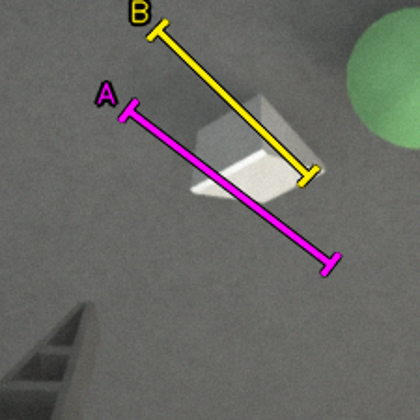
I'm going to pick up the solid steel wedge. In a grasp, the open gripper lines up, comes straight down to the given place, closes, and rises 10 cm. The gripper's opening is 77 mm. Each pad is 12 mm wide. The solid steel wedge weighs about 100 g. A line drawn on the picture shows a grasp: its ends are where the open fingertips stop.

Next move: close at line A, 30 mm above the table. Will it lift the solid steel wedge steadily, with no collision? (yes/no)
no
